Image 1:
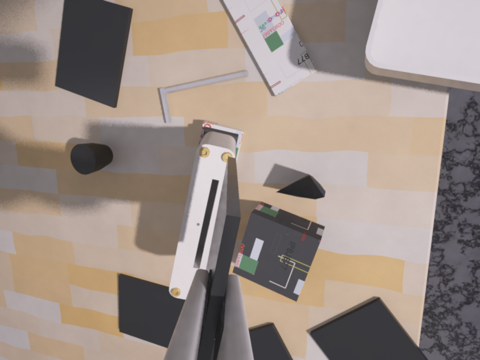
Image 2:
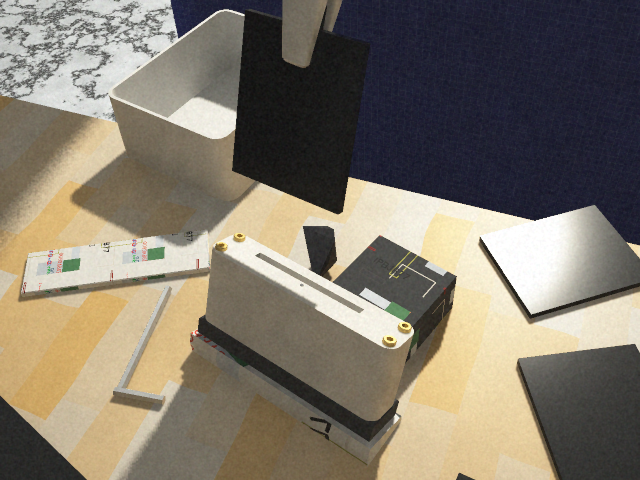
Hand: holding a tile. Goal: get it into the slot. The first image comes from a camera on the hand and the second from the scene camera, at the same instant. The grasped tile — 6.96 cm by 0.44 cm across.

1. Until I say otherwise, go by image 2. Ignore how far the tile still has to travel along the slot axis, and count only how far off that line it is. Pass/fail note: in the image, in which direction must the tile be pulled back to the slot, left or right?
Right
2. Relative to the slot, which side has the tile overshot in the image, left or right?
Left
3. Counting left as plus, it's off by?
20 mm
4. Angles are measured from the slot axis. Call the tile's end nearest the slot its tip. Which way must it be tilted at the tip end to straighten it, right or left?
left
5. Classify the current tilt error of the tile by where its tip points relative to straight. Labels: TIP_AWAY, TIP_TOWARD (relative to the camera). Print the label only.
TIP_TOWARD
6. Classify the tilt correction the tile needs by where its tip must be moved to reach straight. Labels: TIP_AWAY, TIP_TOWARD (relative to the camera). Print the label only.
TIP_AWAY
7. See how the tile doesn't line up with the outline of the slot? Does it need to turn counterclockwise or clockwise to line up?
clockwise
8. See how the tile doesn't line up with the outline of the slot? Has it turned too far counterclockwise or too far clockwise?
counterclockwise
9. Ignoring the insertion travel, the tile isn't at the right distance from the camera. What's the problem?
It's too far from the camera.
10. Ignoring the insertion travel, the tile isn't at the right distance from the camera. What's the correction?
Bring it closer to the camera.
